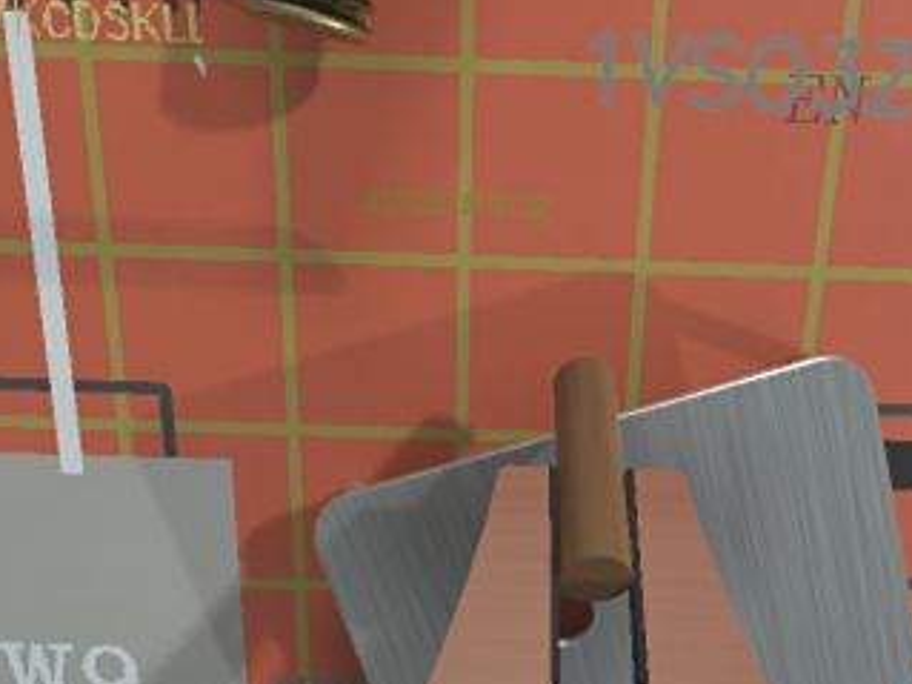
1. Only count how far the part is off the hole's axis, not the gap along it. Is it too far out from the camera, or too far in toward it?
Too far in toward the camera, 41 mm.
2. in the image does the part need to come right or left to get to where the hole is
left
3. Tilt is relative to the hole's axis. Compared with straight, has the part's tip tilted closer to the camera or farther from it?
Closer to the camera.
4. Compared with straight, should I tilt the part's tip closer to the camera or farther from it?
Farther from the camera.
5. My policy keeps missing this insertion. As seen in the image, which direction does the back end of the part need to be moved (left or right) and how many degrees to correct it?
Right, 7 degrees
